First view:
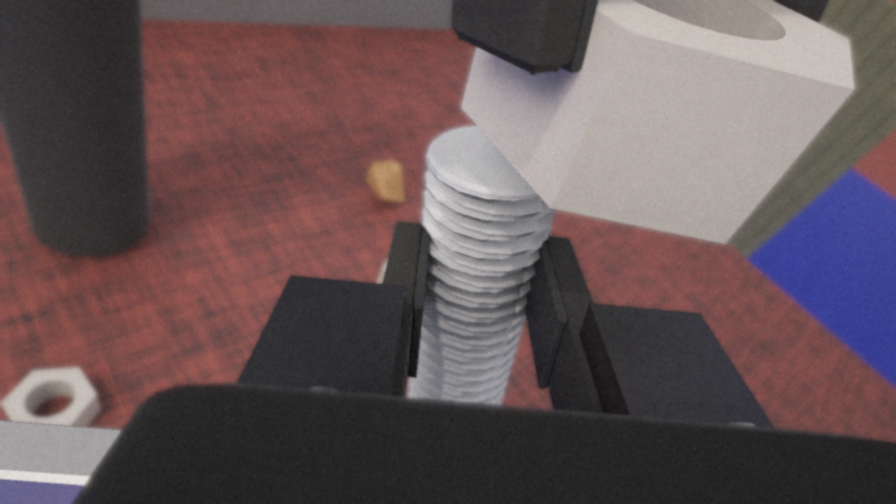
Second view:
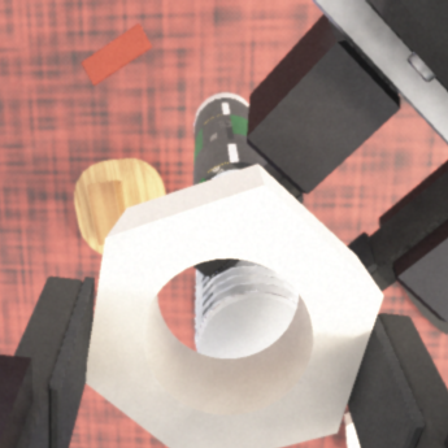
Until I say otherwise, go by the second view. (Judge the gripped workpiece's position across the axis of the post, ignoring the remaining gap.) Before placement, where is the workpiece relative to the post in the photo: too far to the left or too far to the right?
It's too far to the left.
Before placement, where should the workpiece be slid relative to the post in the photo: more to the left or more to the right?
It should be slid more to the right.
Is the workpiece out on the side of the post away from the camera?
No
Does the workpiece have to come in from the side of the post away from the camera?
No
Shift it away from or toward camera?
Away
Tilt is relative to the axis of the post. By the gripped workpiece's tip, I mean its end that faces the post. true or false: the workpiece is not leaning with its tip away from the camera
false
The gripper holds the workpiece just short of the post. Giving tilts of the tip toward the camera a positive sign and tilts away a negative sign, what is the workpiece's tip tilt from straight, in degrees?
-8.2°
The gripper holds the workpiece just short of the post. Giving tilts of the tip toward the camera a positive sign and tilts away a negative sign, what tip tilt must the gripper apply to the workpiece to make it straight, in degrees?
+8.2°
